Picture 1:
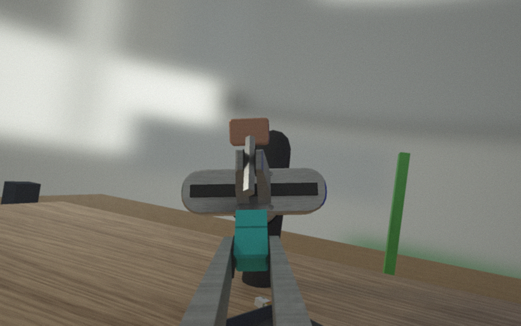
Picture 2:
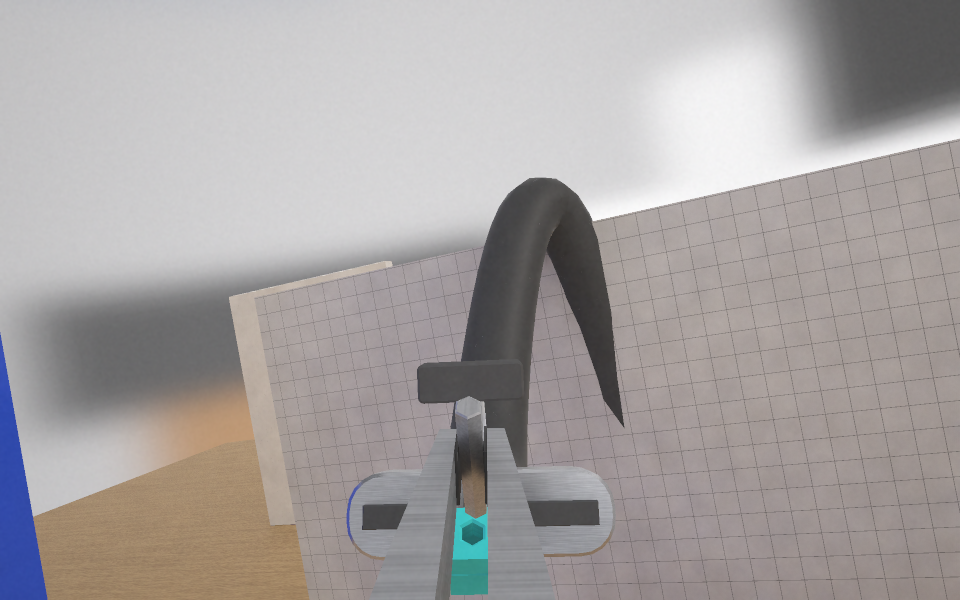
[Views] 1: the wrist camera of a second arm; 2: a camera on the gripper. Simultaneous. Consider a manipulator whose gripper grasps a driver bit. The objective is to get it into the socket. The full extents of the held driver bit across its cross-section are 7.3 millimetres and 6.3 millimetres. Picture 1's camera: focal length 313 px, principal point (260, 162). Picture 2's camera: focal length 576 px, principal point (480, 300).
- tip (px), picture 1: (248, 193)
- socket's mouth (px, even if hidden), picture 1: (251, 218)
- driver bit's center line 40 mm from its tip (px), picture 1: (250, 146)
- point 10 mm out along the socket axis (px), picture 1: (251, 203)
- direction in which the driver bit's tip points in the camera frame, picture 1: [0.00, 0.74, -0.68]
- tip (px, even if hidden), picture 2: (476, 508)
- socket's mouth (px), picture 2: (472, 532)
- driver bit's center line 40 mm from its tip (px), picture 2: (469, 425)
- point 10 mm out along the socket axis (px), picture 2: (471, 516)
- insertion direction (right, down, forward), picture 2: [0.03, 0.77, 0.64]
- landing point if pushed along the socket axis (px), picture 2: (478, 541)
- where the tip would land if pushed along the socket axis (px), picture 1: (248, 221)
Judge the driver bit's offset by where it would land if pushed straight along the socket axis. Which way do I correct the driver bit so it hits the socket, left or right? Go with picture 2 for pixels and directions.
left
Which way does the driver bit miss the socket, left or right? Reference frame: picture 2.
right
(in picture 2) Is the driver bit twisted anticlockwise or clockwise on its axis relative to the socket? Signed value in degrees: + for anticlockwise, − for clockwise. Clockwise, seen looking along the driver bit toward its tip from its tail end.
-3.3
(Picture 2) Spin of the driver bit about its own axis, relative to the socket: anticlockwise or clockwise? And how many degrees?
clockwise, 3.3°
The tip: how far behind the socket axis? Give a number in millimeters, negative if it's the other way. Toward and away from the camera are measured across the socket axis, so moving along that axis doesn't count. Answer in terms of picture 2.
-3.1
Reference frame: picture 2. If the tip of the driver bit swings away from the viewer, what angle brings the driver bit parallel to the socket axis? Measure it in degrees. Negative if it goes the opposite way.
-0.8
